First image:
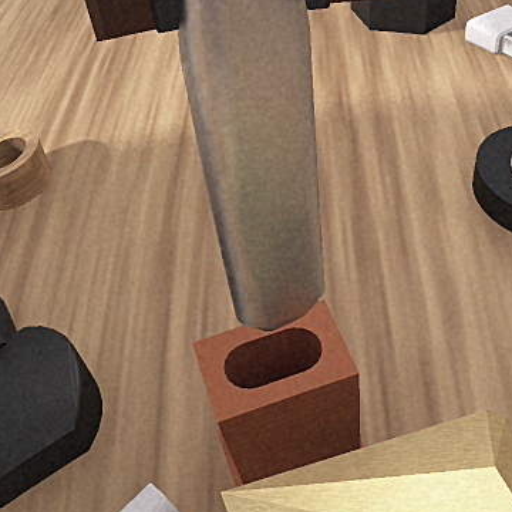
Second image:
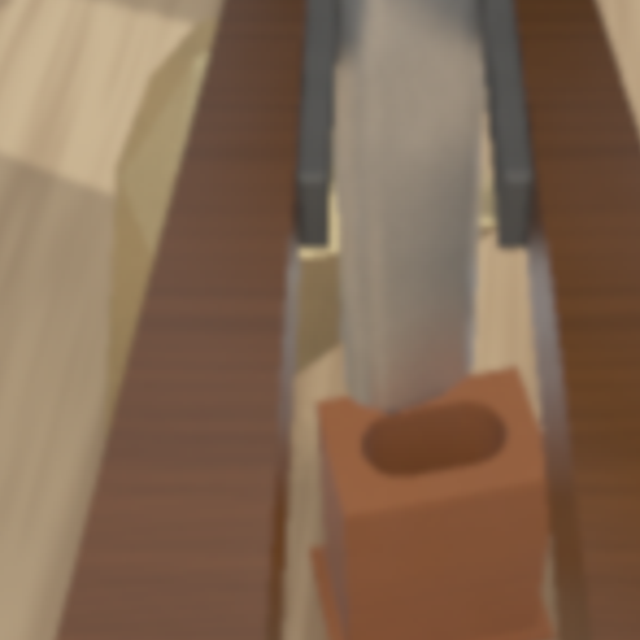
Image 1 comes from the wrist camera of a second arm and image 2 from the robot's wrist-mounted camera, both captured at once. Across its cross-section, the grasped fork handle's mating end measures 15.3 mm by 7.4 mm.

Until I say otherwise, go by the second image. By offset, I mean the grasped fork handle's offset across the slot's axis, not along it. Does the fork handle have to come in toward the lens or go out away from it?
out
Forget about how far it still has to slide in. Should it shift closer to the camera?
No
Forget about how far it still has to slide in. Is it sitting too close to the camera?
Yes
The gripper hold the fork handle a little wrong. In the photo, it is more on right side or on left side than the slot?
Left side
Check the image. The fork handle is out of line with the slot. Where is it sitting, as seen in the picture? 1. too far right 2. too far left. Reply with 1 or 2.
2
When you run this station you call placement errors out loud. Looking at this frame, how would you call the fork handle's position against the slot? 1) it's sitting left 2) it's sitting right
1
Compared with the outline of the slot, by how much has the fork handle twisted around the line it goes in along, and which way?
Anticlockwise, 10.9°.
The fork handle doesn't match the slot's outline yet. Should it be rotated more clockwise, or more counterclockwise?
It should be rotated more clockwise.
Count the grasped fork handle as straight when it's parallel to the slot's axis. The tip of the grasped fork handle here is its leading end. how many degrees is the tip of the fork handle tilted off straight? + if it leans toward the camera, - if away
-2.3°
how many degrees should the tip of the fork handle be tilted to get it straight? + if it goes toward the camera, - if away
+2.3°
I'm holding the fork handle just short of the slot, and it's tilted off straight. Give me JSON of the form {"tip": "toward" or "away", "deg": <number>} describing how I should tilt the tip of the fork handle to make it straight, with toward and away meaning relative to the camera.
{"tip": "toward", "deg": 2.3}
